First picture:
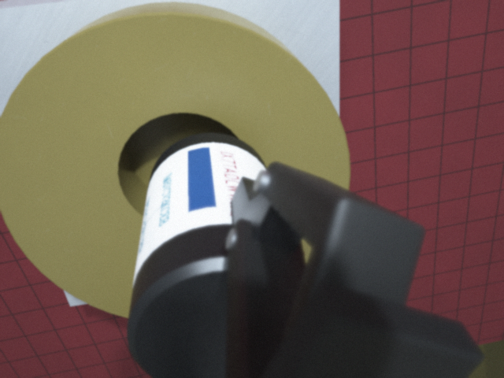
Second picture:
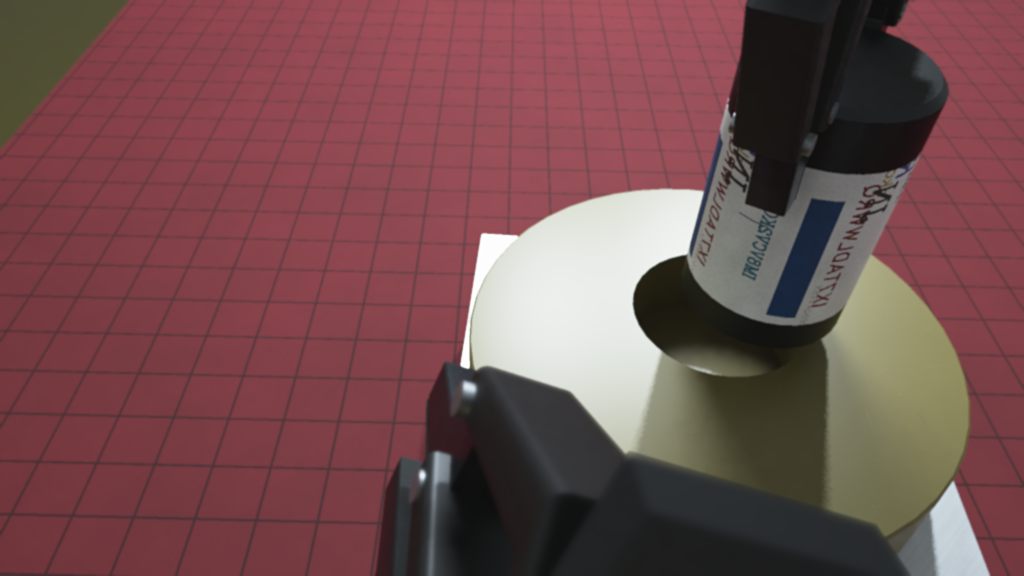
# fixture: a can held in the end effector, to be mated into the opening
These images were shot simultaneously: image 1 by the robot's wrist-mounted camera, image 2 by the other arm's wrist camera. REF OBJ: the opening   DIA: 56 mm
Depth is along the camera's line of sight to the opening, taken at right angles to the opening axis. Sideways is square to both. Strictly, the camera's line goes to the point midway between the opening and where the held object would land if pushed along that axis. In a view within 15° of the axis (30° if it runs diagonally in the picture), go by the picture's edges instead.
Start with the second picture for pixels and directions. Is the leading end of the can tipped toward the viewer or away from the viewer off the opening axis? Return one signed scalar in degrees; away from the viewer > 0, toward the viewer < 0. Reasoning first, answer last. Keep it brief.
If it were straight, the can would be seen about 49° from end-on
It's seen about 49° from end-on
Its rear end leans 49 - 49 = 0°
=> 0
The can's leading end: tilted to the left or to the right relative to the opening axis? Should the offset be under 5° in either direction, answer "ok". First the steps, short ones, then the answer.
Leading end at (757, 294)
30 mm back along its center line: (785, 220)
If it were straight, that would be at (783, 219)
The difference has a component of 2.0 px to the right
At about 3.66 px/mm, that's 2.0 / 3.66 = 0.5 mm
Its rear end leans asin(0.5 / 30) = 1° that way, so its leading end points to the left
=> ok
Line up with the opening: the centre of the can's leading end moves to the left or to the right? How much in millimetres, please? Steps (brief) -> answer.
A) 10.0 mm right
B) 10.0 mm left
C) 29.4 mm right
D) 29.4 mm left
Leading end at (757, 294), opening at (718, 310)
Gap along the axis ≈ 9.9 mm
Pushed straight in, it lands at (750, 315)
Its miss has a component of 32.2 px to the right
Scale that way ≈ 3.21 px/mm
Offset = 32.2 / 3.21 = 10.0 mm
=> B
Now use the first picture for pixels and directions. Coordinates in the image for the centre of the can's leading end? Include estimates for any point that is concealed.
(210, 186)
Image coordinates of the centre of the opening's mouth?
(185, 175)
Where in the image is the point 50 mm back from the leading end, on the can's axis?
(217, 263)
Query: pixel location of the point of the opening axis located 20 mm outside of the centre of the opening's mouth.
(184, 198)
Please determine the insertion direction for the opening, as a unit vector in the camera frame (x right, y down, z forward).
[-0.11, -0.48, 0.87]
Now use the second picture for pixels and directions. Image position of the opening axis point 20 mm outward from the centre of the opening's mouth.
(732, 264)
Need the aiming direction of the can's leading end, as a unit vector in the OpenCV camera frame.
[-0.03, 0.71, 0.70]
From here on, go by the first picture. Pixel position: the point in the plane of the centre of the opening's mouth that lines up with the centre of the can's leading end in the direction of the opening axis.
(209, 175)
